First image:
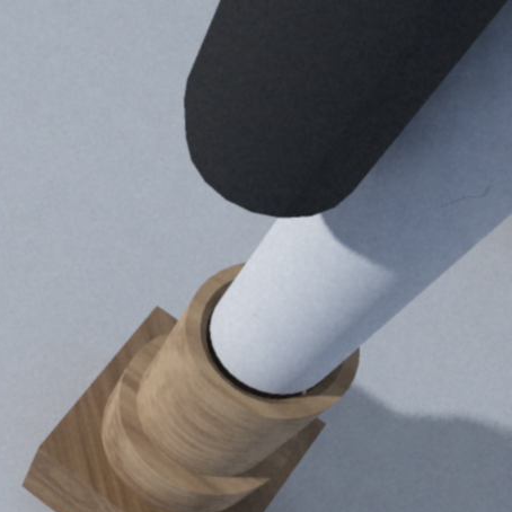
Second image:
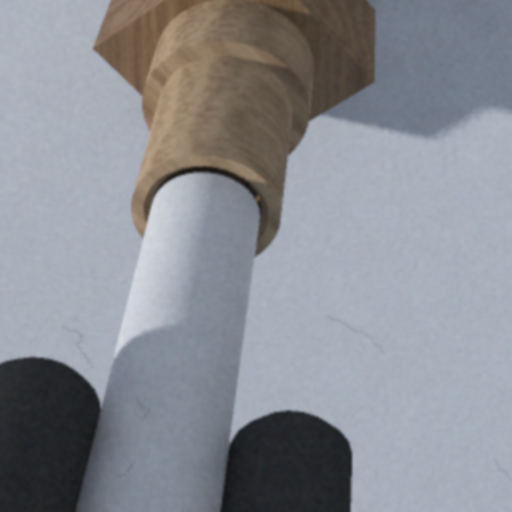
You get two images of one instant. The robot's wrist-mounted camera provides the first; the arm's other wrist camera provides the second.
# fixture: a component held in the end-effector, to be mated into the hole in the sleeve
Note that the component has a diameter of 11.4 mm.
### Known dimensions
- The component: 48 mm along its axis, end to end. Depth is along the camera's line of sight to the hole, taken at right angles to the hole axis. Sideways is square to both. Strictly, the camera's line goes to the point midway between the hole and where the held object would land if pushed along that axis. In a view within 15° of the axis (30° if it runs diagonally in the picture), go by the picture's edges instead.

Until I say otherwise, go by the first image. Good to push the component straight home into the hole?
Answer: Yes. It's lined up and straight, so push it straight in.
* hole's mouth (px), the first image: x=272, y=337
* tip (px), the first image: x=273, y=336
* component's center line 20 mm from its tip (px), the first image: x=393, y=202
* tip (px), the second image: x=205, y=214
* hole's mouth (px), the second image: x=206, y=213
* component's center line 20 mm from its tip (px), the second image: x=175, y=371
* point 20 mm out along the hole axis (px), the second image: x=175, y=370
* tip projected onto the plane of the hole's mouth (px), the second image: x=206, y=213
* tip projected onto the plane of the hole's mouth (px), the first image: x=272, y=336
